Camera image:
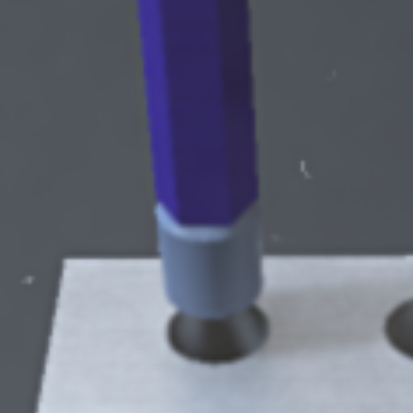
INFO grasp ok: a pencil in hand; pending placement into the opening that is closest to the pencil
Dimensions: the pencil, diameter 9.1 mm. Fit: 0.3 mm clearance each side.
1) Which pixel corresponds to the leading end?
(214, 293)
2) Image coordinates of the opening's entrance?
(217, 329)
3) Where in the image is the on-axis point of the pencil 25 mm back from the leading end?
(197, 63)
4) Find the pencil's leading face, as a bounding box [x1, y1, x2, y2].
[175, 268, 253, 318]
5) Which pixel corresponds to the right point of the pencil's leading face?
(253, 290)
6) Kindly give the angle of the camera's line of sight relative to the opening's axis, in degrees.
49 degrees
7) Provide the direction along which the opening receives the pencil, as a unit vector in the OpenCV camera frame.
[0.04, 0.77, 0.64]
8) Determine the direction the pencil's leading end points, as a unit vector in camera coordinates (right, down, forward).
[0.04, 0.77, 0.64]
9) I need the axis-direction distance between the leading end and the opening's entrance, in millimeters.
4.4 mm
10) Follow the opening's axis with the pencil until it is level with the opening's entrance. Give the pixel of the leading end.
(217, 330)
